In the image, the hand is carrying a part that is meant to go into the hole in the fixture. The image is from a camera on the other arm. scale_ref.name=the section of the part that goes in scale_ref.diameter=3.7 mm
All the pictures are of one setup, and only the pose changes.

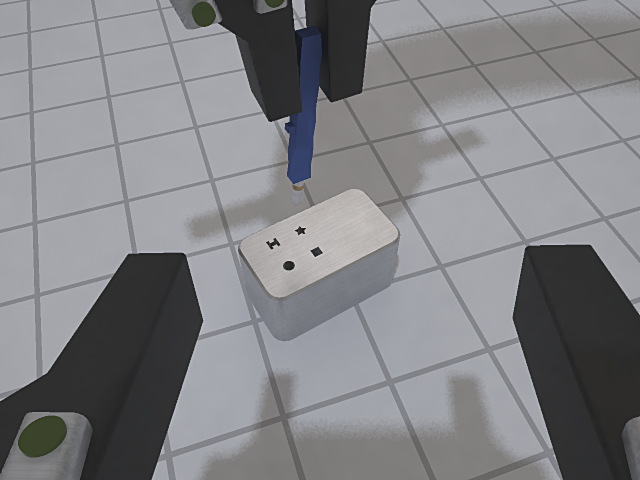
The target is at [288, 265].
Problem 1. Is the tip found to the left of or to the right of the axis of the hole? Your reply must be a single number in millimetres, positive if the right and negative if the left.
4.2

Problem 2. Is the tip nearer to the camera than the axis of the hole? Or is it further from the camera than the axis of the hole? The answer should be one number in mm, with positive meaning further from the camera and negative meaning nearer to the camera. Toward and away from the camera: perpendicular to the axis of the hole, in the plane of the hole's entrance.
7.6

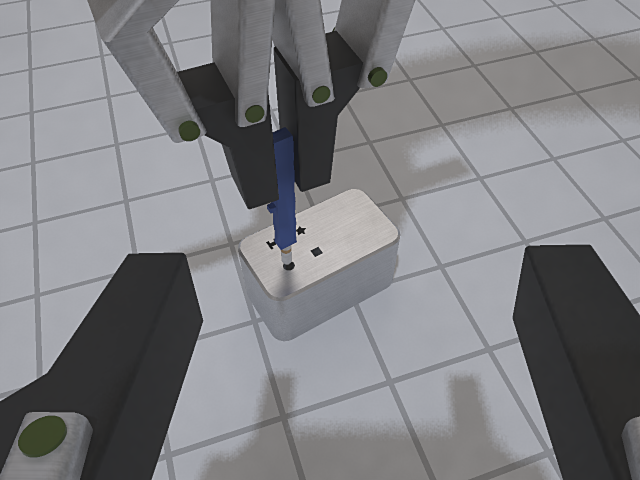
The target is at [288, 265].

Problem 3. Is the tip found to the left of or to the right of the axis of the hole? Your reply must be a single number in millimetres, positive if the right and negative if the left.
-0.6

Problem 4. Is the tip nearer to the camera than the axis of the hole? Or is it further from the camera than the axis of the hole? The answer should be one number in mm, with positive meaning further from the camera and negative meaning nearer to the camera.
1.0
